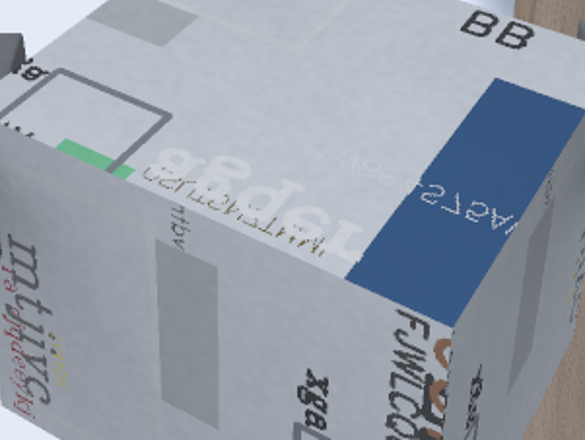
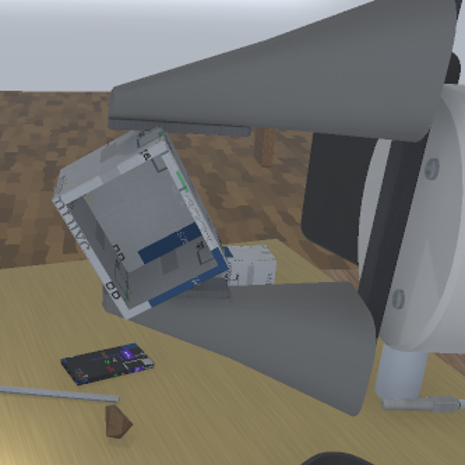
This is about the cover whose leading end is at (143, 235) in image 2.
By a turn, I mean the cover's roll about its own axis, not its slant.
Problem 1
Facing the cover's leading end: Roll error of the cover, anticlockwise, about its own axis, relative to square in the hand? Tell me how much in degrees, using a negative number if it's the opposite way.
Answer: 31
